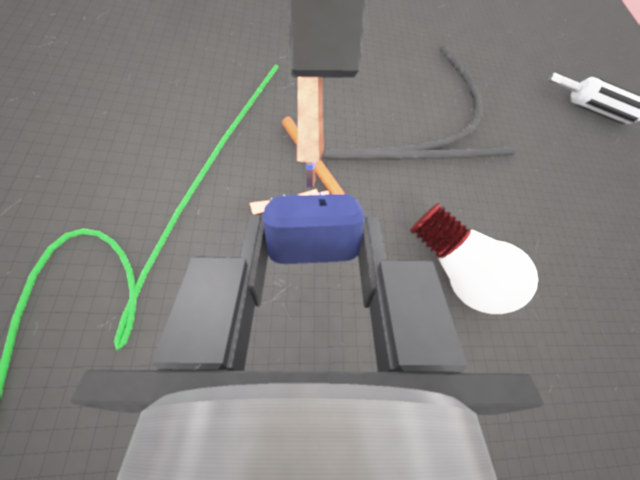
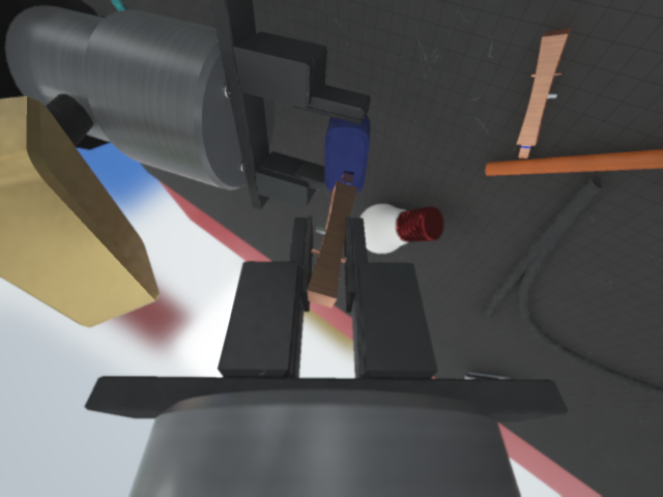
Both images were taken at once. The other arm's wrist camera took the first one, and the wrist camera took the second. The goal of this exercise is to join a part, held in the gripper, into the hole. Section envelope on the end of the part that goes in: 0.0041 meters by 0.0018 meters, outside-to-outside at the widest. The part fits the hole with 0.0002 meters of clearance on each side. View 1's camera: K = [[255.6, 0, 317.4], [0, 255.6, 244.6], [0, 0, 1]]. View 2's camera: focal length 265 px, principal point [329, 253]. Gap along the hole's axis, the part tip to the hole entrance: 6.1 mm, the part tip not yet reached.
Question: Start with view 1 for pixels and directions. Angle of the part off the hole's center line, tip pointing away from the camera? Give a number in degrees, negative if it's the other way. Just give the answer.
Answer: 4
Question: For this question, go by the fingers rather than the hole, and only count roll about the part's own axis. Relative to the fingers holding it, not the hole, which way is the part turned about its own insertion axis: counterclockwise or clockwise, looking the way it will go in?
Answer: Clockwise
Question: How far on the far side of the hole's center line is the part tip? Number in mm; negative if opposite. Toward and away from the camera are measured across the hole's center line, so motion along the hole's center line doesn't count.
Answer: -0.2
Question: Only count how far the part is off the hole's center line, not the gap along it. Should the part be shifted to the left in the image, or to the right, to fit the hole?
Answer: It should be shifted to the right.
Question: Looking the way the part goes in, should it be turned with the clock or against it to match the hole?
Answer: Against it
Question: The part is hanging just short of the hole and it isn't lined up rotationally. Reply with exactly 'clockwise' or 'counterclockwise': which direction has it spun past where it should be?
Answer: clockwise
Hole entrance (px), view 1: [322, 202]
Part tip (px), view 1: [311, 184]
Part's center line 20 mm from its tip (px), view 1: [310, 109]
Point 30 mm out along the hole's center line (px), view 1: [325, 89]
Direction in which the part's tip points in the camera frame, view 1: [-0.01, 0.73, 0.68]
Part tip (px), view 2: [348, 175]
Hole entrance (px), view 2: [348, 173]
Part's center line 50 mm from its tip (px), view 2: [322, 285]
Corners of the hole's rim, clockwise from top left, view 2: [343, 171], [354, 172], [353, 176], [343, 175]
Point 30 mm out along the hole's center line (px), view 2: [342, 226]
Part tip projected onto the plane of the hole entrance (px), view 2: [349, 166]
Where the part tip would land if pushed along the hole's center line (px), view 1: [311, 202]
